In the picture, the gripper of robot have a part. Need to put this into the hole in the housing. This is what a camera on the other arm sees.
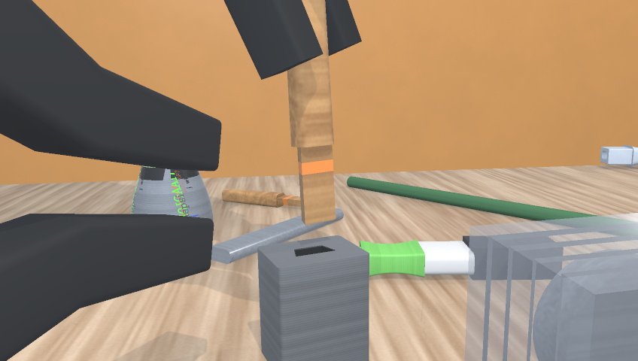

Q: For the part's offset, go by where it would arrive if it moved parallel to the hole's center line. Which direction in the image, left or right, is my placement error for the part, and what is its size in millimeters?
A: Right, 1 mm
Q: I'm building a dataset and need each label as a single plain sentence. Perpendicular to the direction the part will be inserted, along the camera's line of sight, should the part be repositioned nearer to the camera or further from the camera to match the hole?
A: It should be repositioned nearer to the camera.
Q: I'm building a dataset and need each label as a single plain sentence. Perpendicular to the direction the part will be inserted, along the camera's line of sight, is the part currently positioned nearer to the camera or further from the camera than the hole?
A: It is positioned further from the camera.
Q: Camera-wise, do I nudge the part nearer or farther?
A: nearer
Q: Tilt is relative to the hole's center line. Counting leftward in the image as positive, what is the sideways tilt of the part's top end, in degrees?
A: 2°
